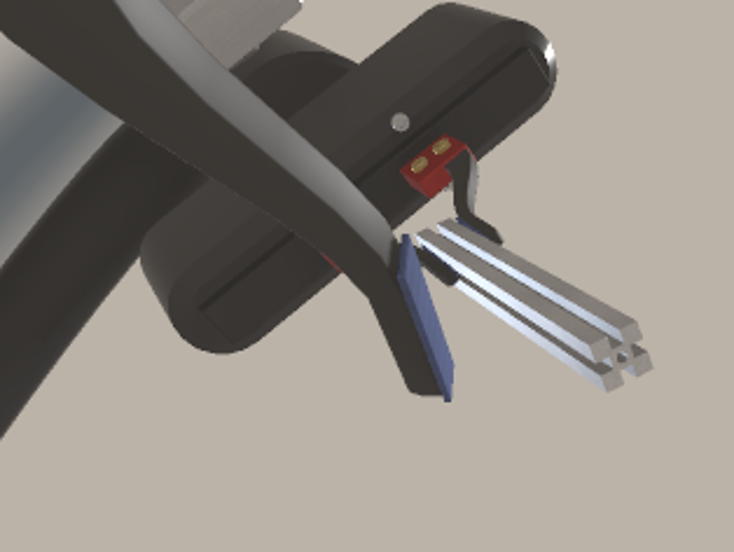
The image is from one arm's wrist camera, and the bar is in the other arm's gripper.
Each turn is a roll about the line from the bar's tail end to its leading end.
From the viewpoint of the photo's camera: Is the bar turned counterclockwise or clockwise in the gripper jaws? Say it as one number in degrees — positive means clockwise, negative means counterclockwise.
15

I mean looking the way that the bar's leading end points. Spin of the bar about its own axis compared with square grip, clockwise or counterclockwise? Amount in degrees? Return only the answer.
15° counterclockwise

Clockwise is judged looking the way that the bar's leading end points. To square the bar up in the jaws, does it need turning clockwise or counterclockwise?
Clockwise

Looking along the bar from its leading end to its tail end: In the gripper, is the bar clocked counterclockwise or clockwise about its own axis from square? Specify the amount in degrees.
15° clockwise
